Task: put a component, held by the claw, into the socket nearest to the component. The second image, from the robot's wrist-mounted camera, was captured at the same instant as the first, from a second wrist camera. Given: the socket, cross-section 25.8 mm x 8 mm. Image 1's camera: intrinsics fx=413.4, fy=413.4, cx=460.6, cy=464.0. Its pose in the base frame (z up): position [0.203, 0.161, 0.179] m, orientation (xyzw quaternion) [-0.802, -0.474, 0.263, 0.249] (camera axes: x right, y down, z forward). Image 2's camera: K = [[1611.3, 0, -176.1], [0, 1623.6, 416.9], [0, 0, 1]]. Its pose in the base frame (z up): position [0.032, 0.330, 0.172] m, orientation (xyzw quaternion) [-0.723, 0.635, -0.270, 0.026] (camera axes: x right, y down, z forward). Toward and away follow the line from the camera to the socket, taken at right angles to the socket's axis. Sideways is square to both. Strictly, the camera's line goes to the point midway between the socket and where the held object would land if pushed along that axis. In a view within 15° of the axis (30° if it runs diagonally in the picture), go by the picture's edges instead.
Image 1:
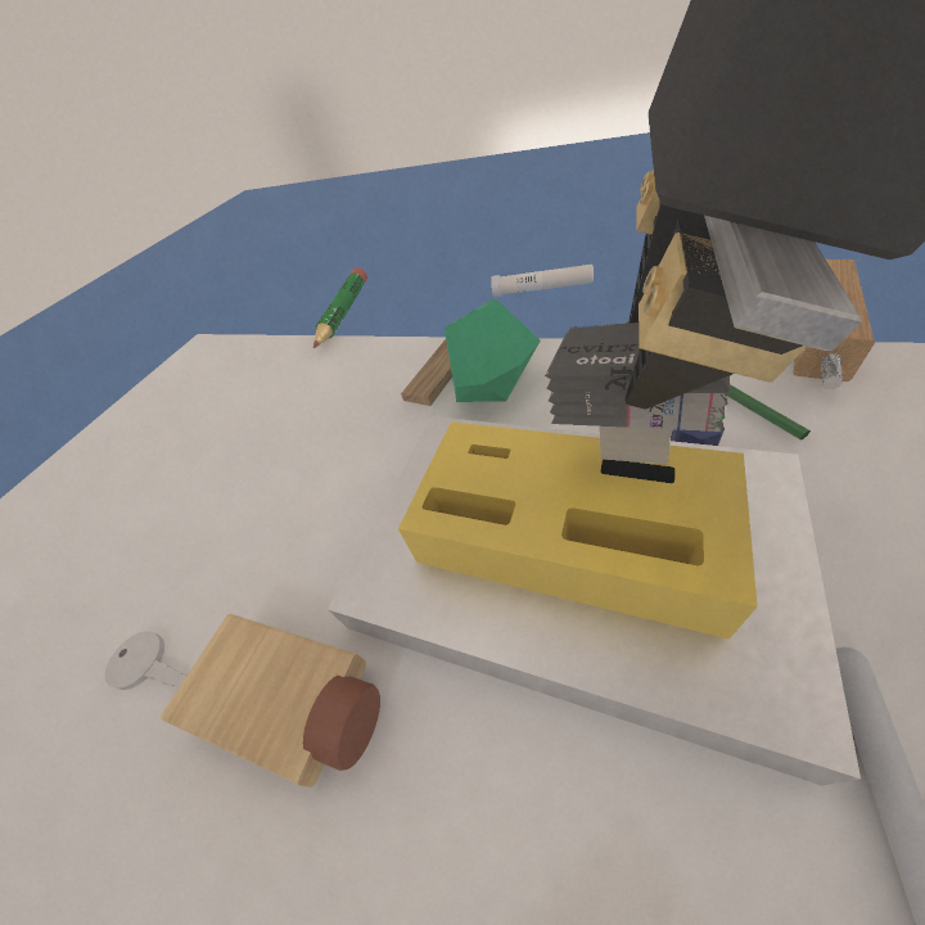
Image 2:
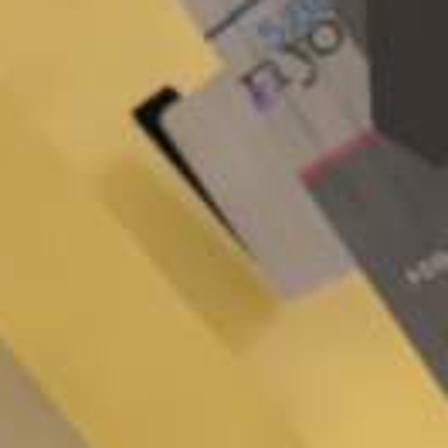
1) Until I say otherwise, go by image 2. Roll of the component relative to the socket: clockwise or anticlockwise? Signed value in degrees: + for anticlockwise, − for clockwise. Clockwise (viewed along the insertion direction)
-3
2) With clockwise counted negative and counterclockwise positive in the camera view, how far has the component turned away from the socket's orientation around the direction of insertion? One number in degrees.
-3°
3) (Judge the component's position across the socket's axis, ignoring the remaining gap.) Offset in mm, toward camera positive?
3.5 mm
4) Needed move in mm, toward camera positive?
-3.5 mm
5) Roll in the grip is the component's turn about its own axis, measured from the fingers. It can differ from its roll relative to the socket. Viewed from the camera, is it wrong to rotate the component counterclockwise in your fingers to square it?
No
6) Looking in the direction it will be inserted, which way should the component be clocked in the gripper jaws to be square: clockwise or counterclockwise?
Counterclockwise
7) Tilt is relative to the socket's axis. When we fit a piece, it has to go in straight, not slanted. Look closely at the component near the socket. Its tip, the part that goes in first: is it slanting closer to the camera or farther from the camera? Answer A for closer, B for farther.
B
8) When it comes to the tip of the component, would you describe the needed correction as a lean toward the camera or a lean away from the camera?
Toward
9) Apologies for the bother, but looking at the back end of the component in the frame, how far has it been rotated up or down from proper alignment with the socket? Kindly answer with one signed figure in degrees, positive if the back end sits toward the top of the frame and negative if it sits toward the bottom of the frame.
-6°
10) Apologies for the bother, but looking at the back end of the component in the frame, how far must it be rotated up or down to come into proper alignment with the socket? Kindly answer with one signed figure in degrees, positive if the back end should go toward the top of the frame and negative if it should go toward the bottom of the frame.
+6°
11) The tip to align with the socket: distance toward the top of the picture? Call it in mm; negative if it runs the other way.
+1.6
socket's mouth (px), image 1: [637, 470]
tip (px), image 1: [634, 457]
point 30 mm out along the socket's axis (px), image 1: [648, 411]
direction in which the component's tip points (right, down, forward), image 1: [0.25, 0.74, 0.62]
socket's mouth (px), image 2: [227, 188]
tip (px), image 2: [237, 199]
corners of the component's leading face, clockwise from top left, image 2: [161, 121], [194, 99], [313, 276], [281, 300]
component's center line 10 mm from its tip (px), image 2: [296, 162]
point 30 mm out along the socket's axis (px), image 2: [416, 22]
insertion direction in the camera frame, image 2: [-0.36, 0.38, 0.85]
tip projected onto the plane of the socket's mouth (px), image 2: [219, 215]
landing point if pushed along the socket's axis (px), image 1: [633, 463]
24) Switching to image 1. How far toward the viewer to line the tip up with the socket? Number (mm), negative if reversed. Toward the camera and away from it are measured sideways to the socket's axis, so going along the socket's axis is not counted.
+3.4
